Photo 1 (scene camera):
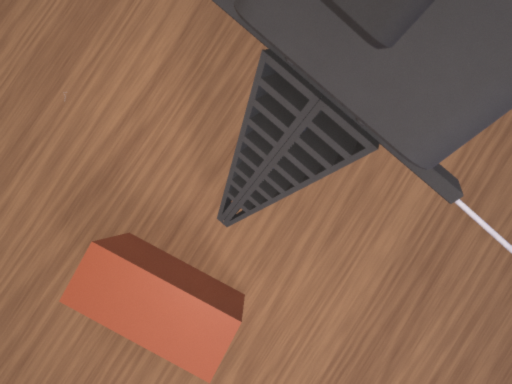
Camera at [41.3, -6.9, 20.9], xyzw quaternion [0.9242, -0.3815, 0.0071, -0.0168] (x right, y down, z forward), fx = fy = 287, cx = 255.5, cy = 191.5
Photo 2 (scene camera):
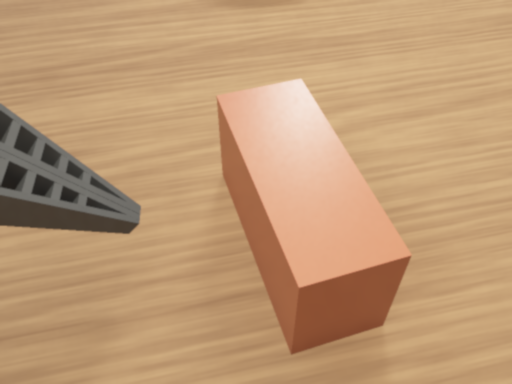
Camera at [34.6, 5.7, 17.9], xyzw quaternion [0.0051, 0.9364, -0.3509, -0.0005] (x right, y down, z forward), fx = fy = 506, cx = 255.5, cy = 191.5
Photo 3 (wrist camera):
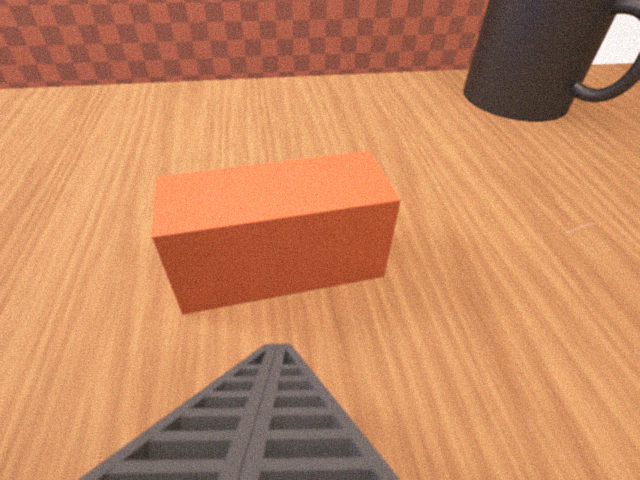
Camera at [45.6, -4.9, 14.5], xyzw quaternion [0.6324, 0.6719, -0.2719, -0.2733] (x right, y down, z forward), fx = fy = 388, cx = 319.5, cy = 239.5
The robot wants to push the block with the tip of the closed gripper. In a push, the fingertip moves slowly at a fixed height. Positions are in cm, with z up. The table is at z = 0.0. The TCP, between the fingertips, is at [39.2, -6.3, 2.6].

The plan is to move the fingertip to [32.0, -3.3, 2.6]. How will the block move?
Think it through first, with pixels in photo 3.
The push goes from [277, 355] to [362, 217].
In photo 3, it goes mostly up.
The center of mass is at [278, 230].
The push's line passes right of the center of mass.
Pushing up, right of the center of mass, turns it counterclockwise.
Answer: It slides, and turns counterclockwise by about 20° (seen from above).

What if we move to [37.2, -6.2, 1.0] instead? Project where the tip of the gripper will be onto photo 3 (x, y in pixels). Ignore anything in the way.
[288, 331]
